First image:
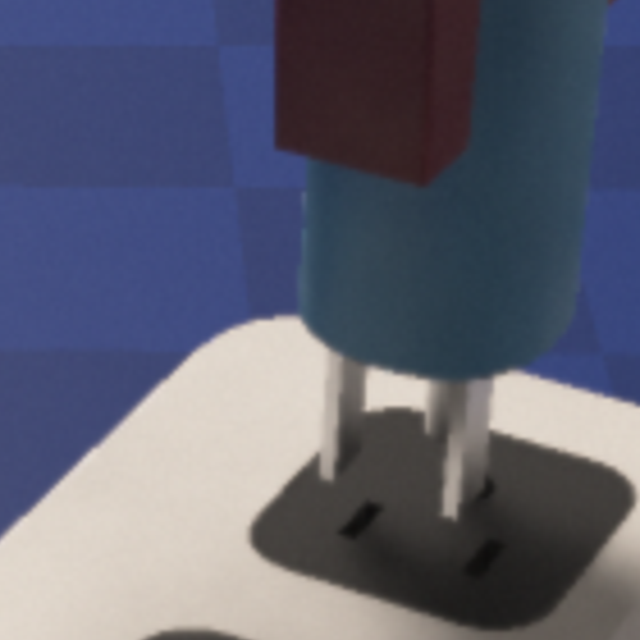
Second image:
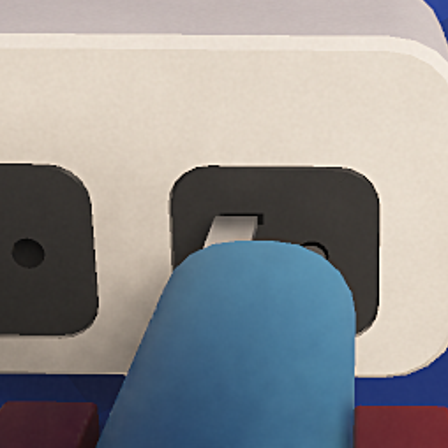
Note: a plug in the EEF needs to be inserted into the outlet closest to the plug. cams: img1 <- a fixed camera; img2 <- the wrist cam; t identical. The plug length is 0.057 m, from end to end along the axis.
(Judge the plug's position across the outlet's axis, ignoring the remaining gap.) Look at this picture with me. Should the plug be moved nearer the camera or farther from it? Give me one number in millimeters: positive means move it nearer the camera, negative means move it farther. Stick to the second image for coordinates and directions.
-2.6 mm
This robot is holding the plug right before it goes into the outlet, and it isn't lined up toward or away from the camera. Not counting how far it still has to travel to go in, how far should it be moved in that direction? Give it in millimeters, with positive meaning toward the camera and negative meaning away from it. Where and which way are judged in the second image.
-2.6 mm
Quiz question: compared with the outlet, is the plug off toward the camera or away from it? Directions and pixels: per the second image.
Toward it
